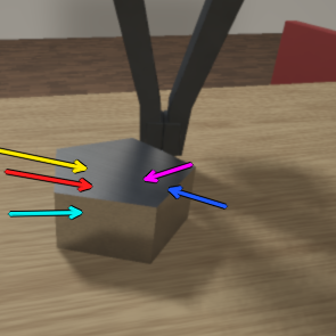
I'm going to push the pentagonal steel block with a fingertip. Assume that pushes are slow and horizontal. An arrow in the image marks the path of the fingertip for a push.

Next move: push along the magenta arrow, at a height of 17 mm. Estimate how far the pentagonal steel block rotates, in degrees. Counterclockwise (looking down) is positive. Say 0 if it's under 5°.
0
